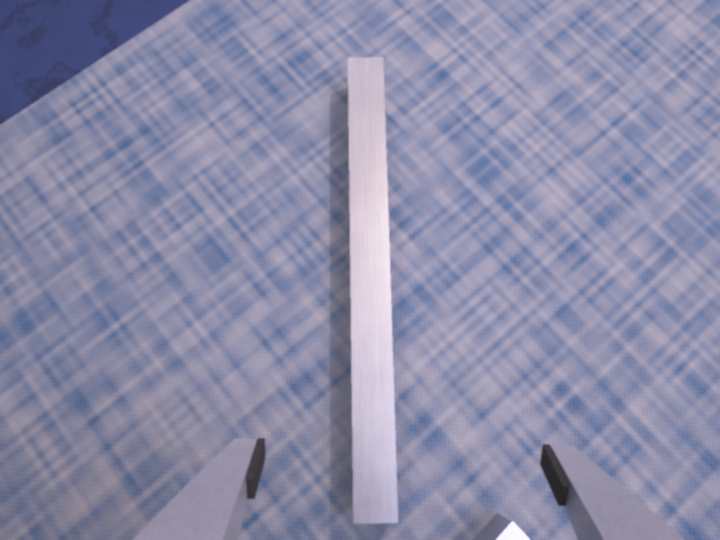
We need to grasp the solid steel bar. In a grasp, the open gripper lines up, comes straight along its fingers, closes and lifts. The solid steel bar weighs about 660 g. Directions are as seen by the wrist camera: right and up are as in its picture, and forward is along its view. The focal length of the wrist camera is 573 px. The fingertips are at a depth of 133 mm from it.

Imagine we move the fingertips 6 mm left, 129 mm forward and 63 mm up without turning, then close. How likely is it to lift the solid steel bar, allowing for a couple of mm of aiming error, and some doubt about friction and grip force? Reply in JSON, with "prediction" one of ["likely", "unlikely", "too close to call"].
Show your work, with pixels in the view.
Open fingertips: (299, 223) and (439, 226)
Their height above the table: 14 mm
Way in: clear.
The fingers overlap it by 13 mm from their tips.
Width at the pads: 16 mm
Once gripped, the pads press on it head-on.
Weight: about 660 g
Center of mass: (369, 270)
The pads can hold that.
Answer: {"prediction": "likely"}
